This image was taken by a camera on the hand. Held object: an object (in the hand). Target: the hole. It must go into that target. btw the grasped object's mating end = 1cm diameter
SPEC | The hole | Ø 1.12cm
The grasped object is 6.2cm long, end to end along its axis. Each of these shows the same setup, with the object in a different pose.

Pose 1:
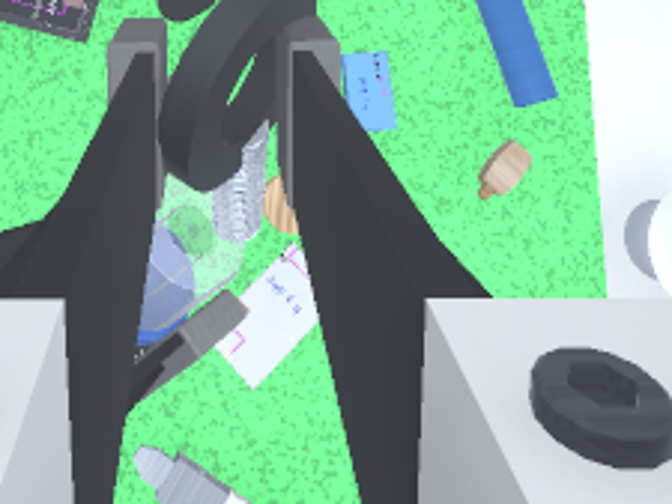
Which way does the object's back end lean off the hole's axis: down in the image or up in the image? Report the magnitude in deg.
up, 21 deg
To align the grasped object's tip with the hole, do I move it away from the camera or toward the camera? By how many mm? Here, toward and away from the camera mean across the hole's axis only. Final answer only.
0.0 mm
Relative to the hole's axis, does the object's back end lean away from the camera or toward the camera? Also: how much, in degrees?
toward, 23 deg

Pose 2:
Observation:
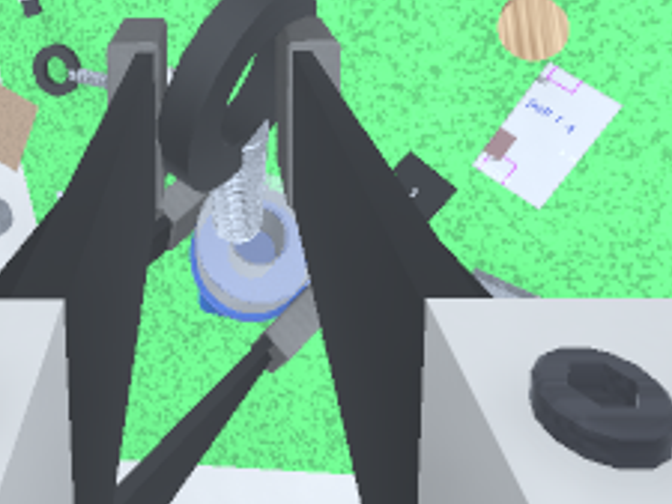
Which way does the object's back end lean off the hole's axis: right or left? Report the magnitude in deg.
left, 1 deg
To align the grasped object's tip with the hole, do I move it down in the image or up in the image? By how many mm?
down, 1.3 mm
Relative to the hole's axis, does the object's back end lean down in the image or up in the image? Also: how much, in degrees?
up, 17 deg

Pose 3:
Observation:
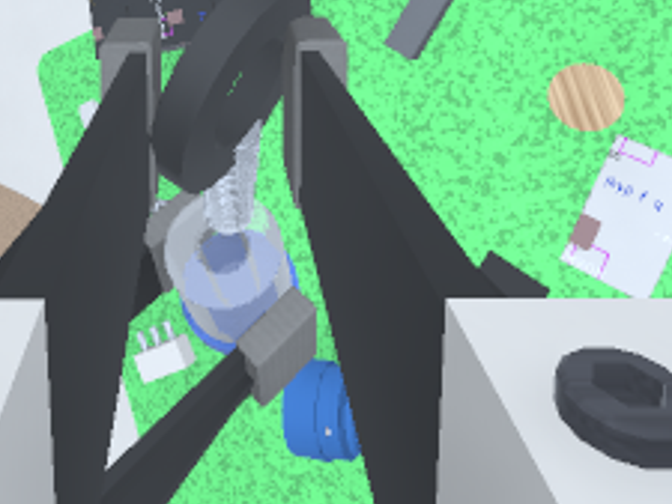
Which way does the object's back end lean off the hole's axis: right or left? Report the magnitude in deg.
right, 10 deg

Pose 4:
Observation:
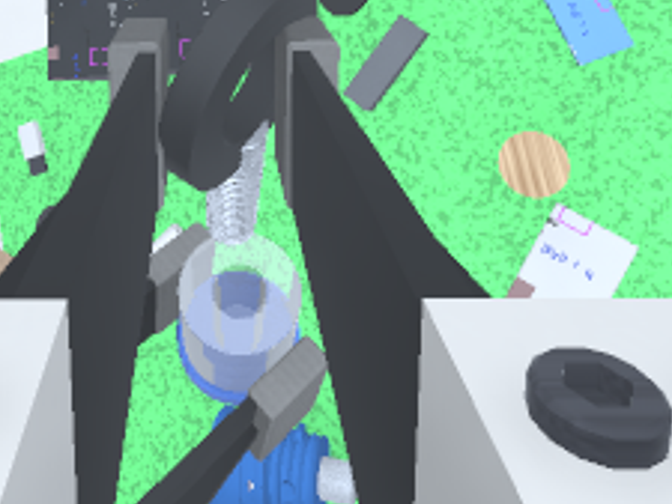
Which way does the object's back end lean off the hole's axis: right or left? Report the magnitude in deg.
right, 2 deg
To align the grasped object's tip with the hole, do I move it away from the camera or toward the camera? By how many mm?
toward, 5.2 mm
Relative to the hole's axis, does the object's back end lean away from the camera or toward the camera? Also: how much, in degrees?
away, 1 deg

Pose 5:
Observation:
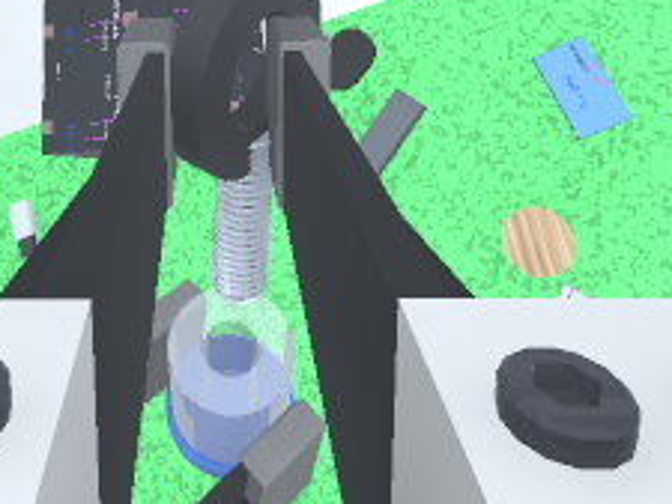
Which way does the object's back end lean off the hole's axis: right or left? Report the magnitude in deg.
right, 1 deg
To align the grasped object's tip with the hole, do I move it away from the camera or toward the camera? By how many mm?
away, 1.1 mm
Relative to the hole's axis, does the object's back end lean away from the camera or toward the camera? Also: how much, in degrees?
away, 16 deg

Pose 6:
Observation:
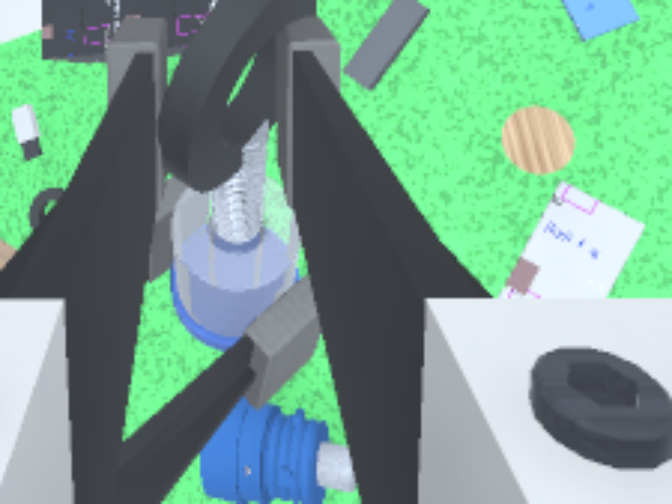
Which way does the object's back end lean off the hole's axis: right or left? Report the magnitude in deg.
0 deg
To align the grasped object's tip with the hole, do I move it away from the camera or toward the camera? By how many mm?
0.0 mm
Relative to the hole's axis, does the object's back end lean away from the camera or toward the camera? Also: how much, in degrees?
0 deg

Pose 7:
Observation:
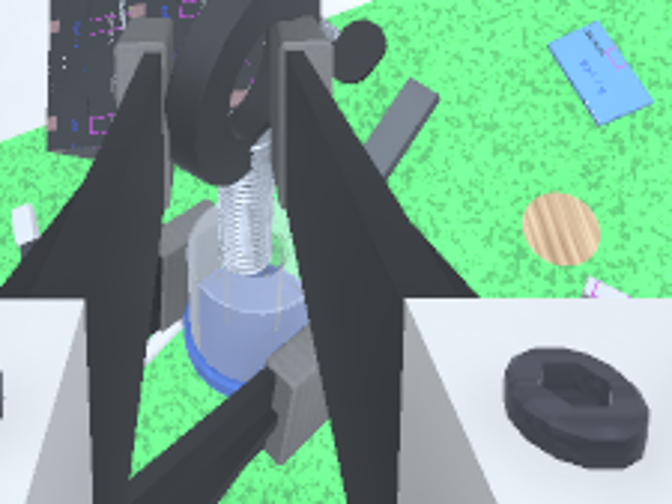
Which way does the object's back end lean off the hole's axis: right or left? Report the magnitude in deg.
0 deg
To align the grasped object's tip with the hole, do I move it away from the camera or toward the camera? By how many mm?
away, 1.4 mm
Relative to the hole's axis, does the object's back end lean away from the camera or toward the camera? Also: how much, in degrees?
away, 1 deg

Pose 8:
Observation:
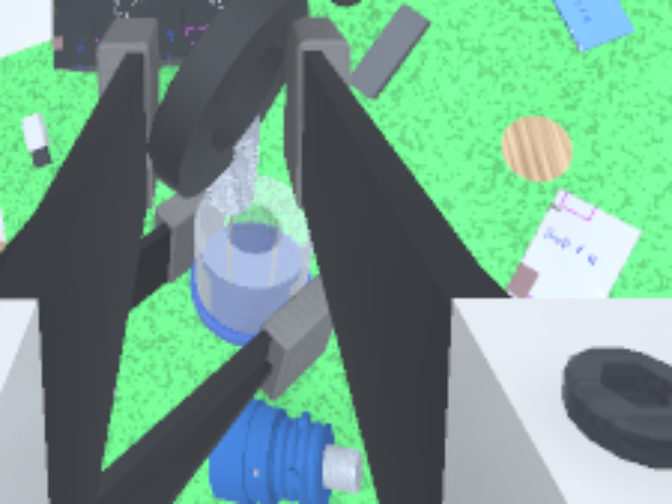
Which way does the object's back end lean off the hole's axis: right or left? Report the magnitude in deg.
0 deg
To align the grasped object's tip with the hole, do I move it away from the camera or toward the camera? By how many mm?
toward, 1.0 mm
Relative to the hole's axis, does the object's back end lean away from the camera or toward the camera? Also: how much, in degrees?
toward, 10 deg
